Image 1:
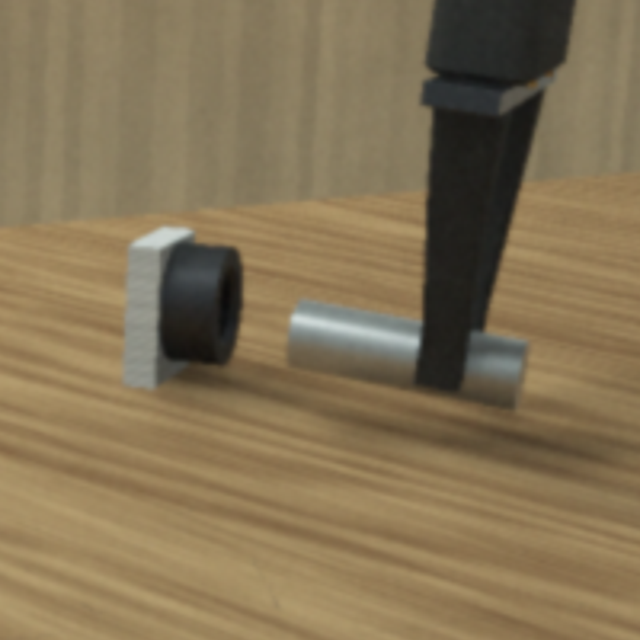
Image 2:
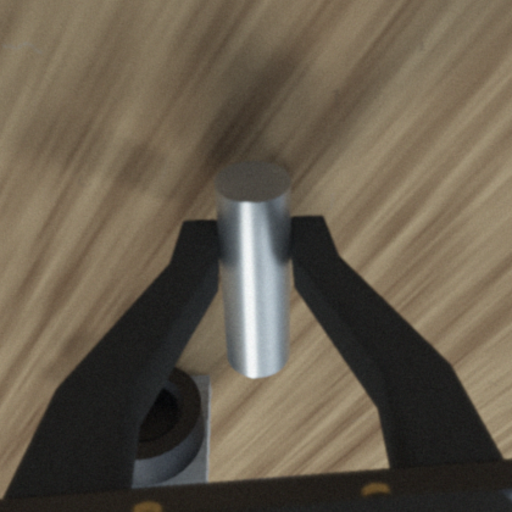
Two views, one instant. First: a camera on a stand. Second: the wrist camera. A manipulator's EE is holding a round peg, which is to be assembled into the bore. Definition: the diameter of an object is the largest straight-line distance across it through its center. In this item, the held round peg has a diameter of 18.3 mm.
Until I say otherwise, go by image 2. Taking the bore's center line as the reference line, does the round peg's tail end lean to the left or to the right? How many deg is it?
0.8 degrees right
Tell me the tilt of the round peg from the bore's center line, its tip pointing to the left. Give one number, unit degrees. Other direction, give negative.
+0.8
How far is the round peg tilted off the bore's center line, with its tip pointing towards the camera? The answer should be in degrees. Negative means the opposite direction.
+5.2
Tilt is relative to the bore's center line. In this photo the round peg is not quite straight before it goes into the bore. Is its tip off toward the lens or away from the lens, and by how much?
Toward the lens, 5.2°
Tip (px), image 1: (295, 333)
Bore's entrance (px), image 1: (228, 306)
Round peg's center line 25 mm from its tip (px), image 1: (389, 351)
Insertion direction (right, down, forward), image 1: [-0.95, -0.10, 0.29]
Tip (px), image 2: (258, 352)
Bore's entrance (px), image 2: (146, 408)
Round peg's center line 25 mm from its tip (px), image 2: (256, 287)
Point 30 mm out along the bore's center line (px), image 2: (133, 349)
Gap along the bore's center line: 27.0 mm
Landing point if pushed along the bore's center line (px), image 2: (260, 404)
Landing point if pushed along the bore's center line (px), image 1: (195, 323)
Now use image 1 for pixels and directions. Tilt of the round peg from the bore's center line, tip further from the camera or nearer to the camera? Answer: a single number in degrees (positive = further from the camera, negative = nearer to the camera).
-1.0
